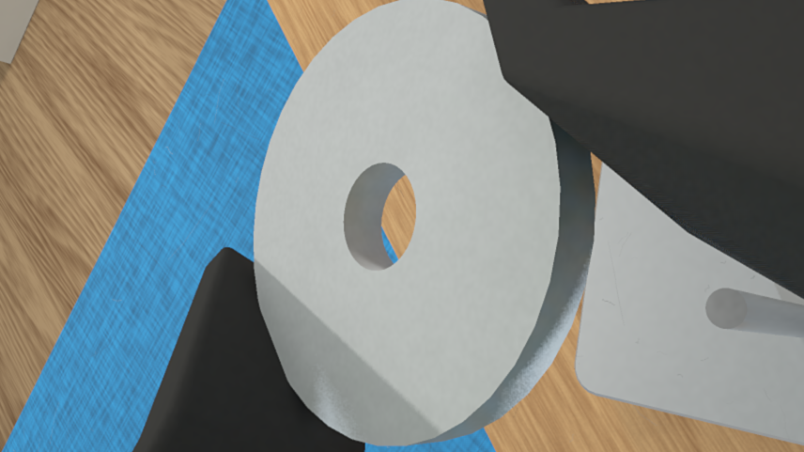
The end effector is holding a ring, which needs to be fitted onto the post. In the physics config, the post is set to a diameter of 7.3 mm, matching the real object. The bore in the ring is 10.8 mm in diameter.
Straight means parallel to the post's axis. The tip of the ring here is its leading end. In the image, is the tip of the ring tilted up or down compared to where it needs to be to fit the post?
up

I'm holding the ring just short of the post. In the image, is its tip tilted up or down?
Up

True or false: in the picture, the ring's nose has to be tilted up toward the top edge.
False

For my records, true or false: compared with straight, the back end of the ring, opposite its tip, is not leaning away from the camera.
False

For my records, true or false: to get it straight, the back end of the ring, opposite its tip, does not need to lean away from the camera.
True

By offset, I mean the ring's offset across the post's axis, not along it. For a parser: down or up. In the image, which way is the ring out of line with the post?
up

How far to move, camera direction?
4.0 mm toward the camera.
